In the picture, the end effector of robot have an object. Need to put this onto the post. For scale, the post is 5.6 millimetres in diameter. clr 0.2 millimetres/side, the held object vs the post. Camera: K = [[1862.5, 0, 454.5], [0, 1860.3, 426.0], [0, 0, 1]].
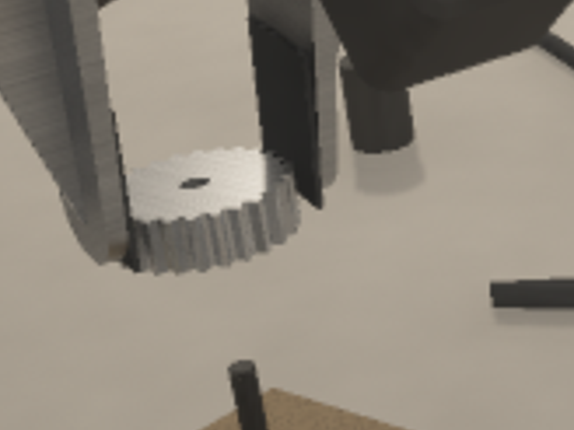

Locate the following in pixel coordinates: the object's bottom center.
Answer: [205, 234]
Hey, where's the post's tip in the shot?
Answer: [241, 366]
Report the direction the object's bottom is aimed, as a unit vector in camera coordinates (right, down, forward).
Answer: [0.13, 0.87, 0.47]
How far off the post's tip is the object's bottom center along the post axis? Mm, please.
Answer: 28.6 mm
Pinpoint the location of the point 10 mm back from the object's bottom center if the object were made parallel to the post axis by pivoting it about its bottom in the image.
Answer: [195, 186]
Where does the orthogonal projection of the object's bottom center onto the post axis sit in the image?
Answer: [214, 235]
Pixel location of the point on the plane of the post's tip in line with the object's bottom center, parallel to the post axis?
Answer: [232, 364]
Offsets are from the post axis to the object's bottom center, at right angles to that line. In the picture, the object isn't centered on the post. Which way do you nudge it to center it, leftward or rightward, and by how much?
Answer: Rightward, 1.7 mm
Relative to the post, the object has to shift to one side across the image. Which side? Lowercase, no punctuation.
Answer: right
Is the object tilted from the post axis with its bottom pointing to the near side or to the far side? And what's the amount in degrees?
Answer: 0 deg
